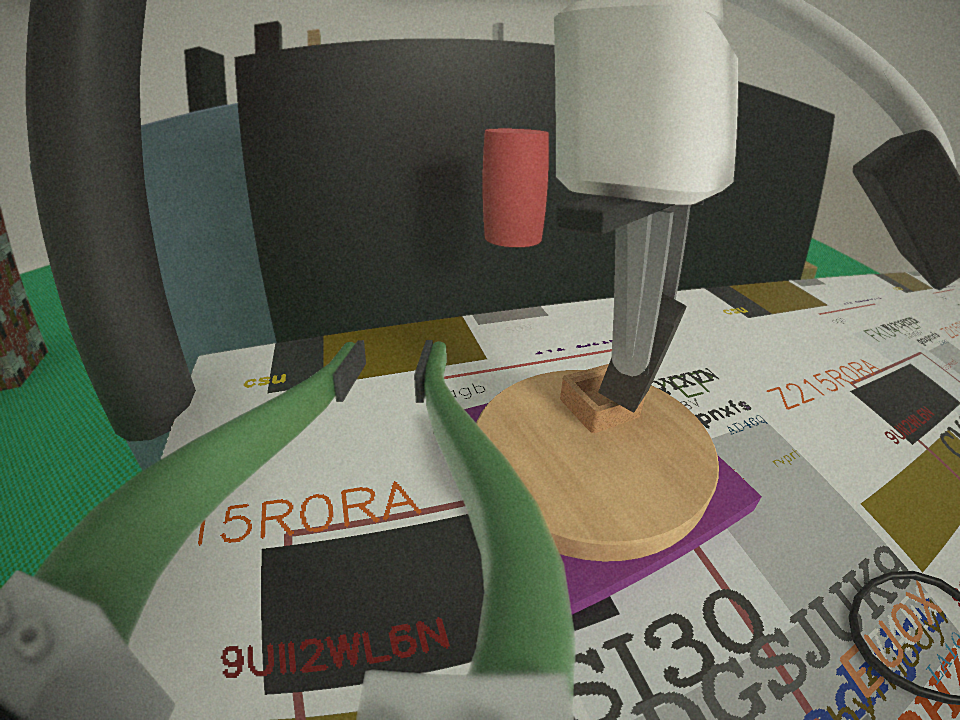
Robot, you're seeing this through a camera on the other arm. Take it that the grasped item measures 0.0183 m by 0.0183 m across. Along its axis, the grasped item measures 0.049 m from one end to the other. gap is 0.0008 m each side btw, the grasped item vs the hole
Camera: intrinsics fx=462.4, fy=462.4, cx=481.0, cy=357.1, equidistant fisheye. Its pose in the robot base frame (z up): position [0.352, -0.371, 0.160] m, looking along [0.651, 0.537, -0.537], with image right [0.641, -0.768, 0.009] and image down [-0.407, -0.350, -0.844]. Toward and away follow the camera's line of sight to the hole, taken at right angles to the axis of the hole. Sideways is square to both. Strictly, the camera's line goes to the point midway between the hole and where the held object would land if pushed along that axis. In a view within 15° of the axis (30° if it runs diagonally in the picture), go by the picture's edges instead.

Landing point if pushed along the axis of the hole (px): (621, 400)

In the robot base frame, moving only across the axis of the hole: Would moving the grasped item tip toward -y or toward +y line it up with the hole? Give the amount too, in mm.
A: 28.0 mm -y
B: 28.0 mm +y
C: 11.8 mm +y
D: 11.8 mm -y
C
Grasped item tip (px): (623, 392)

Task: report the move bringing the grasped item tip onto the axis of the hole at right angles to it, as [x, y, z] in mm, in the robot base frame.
[5.2, 11.8, 0.0]
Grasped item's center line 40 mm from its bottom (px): (653, 321)
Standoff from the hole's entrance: 4.7 mm
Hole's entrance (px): (604, 385)

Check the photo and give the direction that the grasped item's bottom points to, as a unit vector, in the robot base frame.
[0.06, 0.18, -0.98]

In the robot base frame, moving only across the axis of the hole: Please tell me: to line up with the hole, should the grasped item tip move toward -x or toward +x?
+x

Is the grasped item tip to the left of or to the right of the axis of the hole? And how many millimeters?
Right, 9.4 mm

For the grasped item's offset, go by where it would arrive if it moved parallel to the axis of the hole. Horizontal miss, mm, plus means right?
9.4 mm

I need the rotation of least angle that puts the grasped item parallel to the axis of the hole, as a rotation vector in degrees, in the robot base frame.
[-10, 4, 0]

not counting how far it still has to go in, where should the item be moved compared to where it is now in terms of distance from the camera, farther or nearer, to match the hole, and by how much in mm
farther, 8.9 mm

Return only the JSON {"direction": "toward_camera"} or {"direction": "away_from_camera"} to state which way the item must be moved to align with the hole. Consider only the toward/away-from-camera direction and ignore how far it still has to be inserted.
{"direction": "away_from_camera"}

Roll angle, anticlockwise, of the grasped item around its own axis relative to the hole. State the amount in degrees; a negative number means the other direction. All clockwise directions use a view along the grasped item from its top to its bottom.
29.7

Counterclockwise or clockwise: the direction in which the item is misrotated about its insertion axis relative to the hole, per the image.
counterclockwise

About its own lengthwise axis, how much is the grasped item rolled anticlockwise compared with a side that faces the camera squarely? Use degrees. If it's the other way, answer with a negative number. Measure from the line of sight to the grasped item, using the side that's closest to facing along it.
-7.9
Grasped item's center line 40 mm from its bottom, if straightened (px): (640, 312)
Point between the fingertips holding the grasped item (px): (639, 359)

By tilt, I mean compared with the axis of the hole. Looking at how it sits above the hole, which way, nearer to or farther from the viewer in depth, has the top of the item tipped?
Toward the viewer

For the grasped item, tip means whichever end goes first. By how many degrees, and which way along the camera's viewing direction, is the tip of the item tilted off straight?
7.0° away from the camera
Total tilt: 10.9°
